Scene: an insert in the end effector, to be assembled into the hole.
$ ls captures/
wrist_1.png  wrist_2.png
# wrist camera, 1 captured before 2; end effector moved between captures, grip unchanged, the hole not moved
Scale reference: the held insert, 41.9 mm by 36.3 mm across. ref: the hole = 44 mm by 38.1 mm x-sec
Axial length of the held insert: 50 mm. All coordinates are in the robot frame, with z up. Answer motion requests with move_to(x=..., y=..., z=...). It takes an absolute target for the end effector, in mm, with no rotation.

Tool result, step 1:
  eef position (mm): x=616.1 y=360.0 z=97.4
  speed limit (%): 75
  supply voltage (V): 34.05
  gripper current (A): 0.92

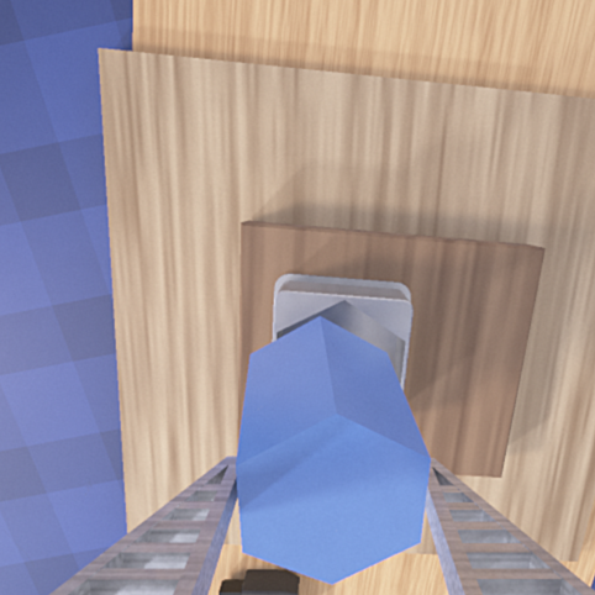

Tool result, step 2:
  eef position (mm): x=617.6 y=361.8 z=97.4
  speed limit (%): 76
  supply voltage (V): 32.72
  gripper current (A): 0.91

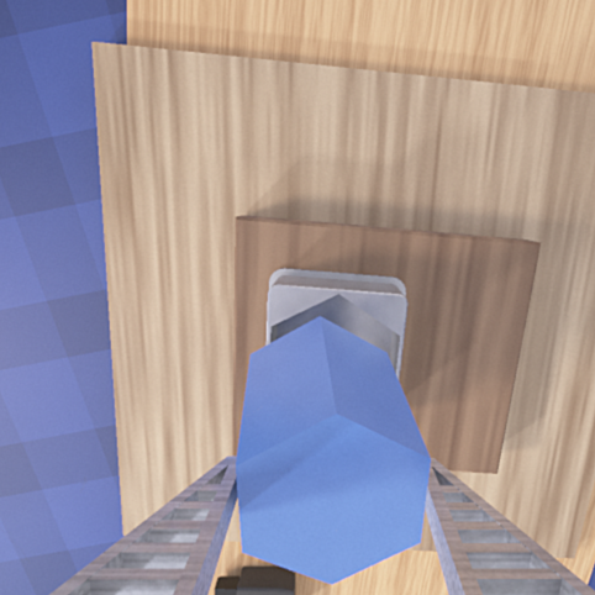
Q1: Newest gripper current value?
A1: 0.91 A
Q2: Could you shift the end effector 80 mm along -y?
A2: move_to(x=617.6, y=281.8, z=97.4)
